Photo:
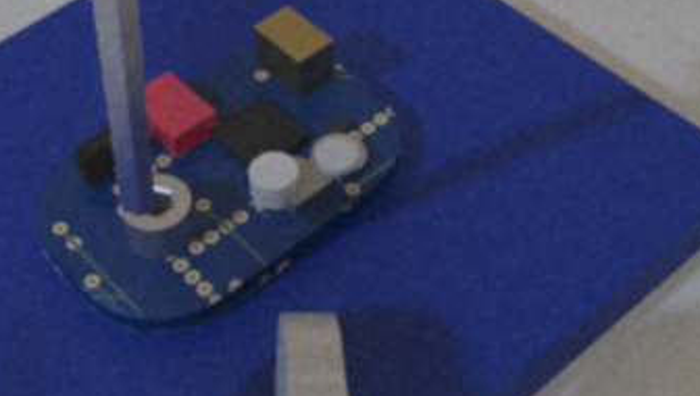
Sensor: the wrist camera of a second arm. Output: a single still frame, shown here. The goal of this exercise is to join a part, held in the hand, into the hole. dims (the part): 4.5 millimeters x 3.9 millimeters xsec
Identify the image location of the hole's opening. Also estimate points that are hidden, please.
(155, 201)
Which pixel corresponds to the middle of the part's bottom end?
(137, 201)
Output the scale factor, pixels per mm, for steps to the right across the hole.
7.7
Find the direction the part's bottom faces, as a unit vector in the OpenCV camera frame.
[-0.02, 0.53, 0.85]
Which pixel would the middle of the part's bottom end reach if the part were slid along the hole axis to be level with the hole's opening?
(153, 273)
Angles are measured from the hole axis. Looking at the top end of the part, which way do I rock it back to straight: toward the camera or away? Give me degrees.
Away from the camera, 9°
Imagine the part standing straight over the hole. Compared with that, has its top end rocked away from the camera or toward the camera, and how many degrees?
Toward the camera, 9 degrees.
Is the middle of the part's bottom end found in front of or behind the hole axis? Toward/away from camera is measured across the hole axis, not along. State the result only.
in front
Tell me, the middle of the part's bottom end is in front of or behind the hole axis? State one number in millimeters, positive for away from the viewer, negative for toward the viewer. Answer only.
-11.1
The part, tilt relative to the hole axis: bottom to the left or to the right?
left
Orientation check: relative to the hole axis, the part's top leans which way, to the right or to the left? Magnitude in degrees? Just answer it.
right, 3°
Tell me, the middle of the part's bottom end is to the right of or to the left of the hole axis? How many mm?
left, 2.1 mm
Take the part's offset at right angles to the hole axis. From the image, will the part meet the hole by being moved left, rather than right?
No
